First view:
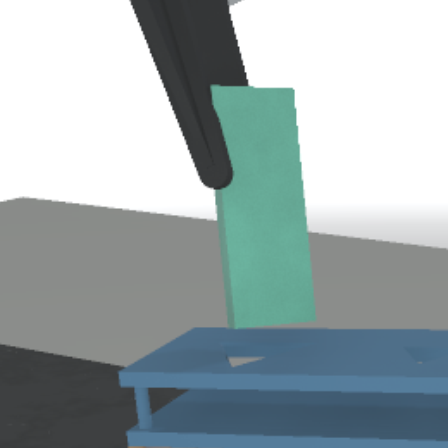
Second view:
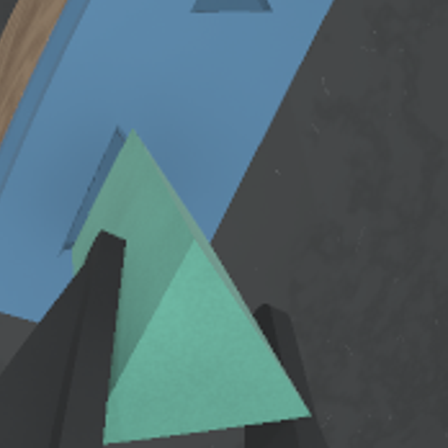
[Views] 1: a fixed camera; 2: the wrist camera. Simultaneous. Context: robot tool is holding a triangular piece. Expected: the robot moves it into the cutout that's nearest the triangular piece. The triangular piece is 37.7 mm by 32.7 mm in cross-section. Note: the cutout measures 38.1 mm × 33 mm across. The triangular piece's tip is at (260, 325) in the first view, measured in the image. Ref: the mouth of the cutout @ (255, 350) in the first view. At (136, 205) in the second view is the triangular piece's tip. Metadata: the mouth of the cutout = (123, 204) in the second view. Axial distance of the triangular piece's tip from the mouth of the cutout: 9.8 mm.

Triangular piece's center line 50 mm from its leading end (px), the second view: (162, 275)
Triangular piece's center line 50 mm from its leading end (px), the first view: (247, 194)
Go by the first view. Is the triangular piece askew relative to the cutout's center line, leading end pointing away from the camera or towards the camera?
Towards
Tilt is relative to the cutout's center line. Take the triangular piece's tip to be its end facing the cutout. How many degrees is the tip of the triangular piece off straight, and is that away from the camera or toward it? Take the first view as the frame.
13°, toward the camera
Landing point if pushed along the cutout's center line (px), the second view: (126, 195)
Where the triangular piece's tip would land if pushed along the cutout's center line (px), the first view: (262, 350)
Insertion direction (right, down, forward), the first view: [0.06, 0.95, 0.32]
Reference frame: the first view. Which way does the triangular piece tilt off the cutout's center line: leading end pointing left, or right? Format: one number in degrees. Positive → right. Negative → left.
0
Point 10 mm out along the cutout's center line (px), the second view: (134, 215)
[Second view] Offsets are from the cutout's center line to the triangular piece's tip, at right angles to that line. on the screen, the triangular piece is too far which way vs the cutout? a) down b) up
b
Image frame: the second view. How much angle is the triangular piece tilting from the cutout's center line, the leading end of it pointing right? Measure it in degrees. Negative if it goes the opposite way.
12
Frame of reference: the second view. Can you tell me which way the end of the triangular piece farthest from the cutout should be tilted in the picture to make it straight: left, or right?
Right
